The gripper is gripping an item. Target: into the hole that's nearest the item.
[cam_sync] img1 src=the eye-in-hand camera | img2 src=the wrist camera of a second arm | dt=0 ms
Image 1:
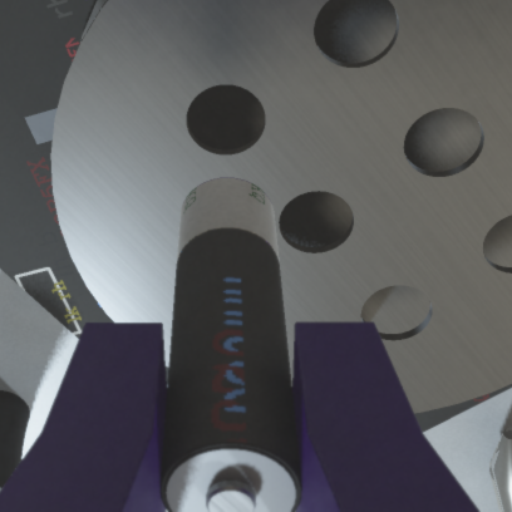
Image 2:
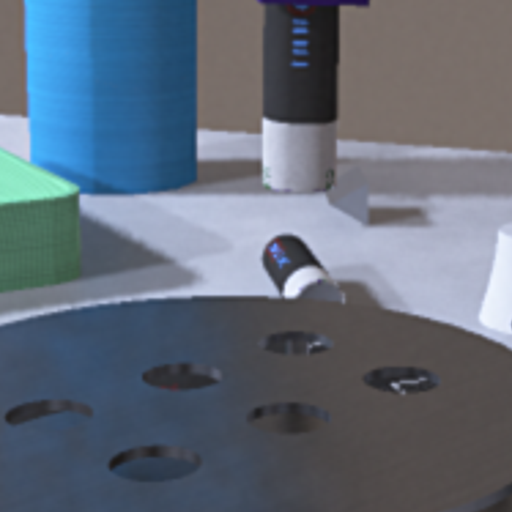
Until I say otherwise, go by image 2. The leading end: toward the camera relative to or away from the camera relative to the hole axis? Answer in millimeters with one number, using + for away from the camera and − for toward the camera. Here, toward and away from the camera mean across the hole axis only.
0.0
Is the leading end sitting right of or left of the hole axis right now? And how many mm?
right, 0.2 mm
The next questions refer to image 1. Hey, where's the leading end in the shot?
(227, 216)
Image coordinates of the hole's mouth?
(225, 120)
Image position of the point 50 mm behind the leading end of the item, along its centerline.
(230, 495)
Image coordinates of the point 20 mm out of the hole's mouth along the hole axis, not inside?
(226, 176)
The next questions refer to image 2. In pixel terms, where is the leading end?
(299, 186)
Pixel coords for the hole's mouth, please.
(296, 343)
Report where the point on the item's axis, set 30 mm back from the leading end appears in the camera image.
(301, 30)
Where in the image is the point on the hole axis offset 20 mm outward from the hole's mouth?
(297, 246)
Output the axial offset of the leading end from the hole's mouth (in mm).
32.1 mm
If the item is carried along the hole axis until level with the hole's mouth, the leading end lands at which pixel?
(297, 343)
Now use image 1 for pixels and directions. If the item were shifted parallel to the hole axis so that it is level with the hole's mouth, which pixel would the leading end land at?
(225, 119)
